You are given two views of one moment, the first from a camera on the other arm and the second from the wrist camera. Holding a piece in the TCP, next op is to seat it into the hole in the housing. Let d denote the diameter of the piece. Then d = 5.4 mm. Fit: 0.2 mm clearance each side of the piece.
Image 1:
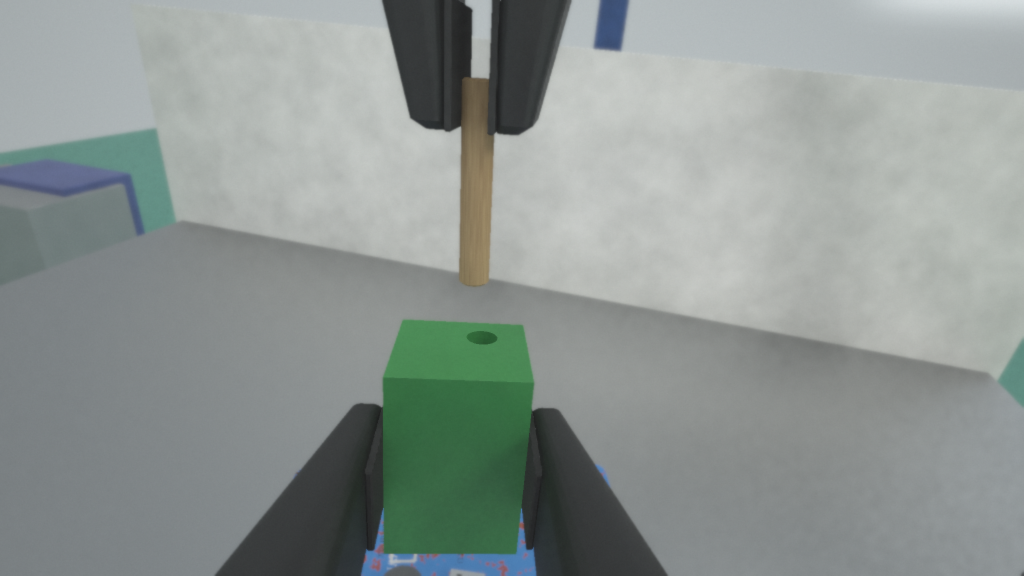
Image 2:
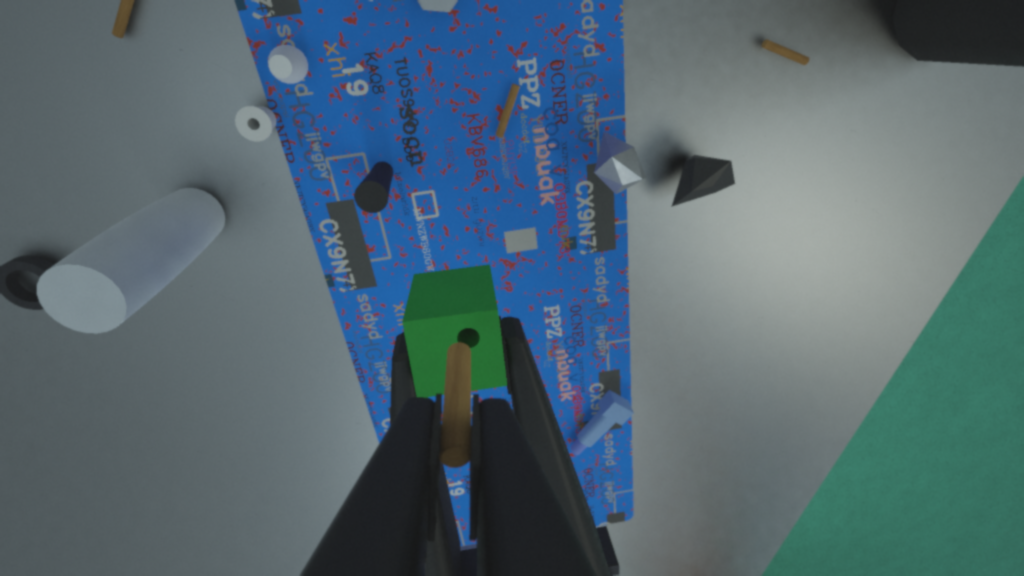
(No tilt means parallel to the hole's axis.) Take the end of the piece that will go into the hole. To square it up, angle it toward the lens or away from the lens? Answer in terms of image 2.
Away from the lens
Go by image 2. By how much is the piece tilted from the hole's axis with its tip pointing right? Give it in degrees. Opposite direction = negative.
1.2
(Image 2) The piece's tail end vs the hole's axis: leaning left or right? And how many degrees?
left, 1.2°
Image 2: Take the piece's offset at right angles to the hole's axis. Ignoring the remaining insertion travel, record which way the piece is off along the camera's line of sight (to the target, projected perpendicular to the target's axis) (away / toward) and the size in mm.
Toward, 1.6 mm
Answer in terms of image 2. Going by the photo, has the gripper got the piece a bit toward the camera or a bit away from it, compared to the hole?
A bit toward the camera, 1.6 mm.
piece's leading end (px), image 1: [473, 281]
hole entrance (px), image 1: [482, 337]
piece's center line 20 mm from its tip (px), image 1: [476, 171]
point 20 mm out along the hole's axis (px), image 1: [488, 232]
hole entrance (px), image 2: [468, 338]
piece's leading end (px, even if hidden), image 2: [459, 351]
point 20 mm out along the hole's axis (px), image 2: [469, 379]
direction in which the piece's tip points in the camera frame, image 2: [-0.09, -0.41, 0.91]
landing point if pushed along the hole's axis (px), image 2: [459, 332]
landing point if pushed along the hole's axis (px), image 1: [470, 332]
